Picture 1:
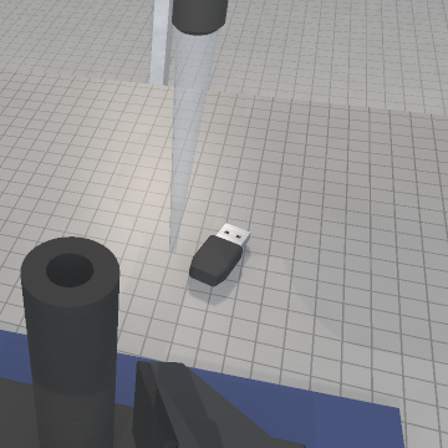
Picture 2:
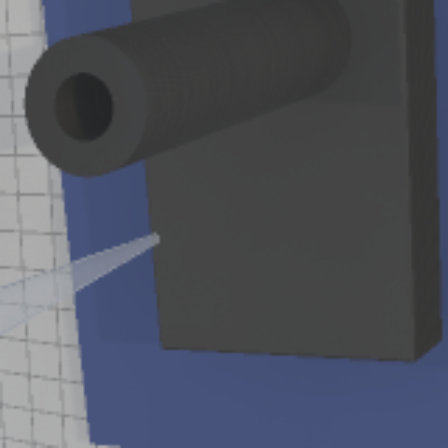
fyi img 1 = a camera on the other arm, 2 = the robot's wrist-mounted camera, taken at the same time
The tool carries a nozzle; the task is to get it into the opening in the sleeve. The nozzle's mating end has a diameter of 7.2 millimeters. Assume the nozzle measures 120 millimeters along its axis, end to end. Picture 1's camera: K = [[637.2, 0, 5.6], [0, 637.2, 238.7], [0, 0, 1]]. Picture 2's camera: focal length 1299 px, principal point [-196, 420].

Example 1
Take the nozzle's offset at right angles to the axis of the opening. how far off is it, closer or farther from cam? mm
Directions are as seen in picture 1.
farther, 7 mm
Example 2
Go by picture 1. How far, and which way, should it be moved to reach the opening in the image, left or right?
22 mm left
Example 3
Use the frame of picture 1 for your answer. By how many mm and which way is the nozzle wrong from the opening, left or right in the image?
22 mm right
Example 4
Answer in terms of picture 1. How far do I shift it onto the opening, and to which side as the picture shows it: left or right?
22 mm to the left
